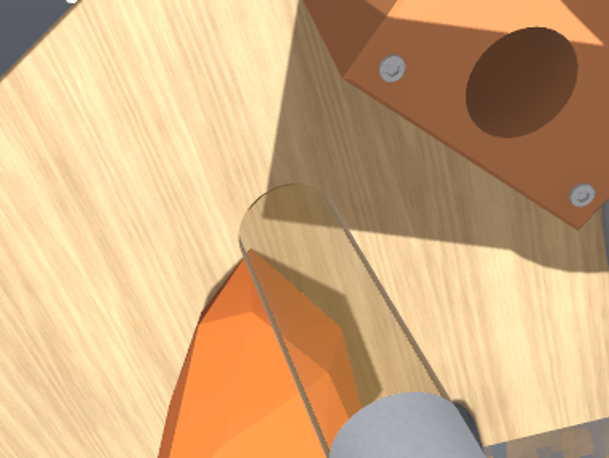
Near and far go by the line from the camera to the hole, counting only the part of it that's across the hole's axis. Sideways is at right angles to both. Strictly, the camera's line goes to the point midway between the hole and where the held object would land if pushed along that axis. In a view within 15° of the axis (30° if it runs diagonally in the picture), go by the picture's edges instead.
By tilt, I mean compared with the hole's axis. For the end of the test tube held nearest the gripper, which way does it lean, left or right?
right
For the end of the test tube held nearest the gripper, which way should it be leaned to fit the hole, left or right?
left
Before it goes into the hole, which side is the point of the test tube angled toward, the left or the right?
It's angled toward the left.
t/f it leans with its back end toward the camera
false
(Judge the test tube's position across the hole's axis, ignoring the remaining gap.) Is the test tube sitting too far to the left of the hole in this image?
Yes
